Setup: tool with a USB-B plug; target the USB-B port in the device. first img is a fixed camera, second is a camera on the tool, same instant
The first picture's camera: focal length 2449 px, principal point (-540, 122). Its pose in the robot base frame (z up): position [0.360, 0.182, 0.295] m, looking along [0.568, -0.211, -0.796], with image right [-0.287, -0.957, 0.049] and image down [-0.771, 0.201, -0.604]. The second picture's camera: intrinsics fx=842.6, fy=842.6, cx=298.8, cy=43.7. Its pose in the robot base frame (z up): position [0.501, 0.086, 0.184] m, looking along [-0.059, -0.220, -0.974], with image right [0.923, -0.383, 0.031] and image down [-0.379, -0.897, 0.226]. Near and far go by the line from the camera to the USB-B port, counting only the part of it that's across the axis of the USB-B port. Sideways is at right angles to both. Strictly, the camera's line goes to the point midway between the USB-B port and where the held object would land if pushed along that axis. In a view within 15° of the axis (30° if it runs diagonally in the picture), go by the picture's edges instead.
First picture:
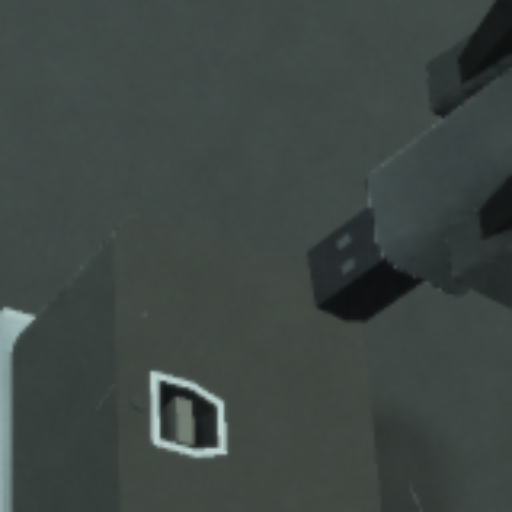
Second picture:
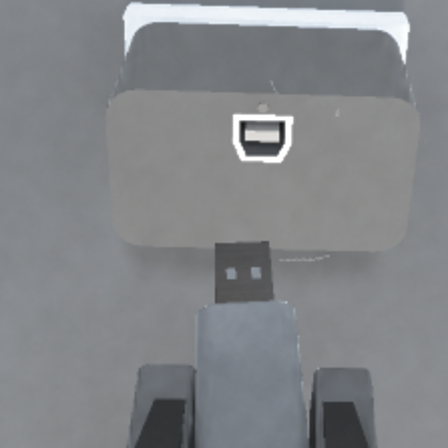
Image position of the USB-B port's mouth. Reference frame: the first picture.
(188, 417)
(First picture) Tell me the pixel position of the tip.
(334, 292)
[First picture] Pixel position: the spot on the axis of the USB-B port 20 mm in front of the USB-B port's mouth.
(274, 339)
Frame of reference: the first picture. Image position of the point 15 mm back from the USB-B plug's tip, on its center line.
(433, 222)
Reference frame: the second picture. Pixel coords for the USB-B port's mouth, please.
(262, 138)
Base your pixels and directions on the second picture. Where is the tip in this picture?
(241, 257)
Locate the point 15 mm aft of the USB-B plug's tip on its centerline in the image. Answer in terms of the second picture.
(246, 347)
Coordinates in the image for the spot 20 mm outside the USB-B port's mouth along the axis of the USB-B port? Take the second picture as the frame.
(260, 204)
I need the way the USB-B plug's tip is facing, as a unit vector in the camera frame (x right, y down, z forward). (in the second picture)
[-0.10, -0.61, 0.78]
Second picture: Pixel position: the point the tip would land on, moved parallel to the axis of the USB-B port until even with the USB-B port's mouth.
(249, 132)
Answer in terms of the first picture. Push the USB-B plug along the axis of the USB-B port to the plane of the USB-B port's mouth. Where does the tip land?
(179, 432)
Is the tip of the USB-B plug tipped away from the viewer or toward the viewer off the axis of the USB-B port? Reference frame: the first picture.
Toward
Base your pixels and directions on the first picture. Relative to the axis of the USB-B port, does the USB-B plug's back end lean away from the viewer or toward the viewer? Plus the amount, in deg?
11 degrees away
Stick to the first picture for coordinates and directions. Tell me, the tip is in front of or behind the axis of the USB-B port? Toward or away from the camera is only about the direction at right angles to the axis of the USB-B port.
In front
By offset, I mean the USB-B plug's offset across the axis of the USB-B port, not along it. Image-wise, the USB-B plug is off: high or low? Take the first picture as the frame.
Low
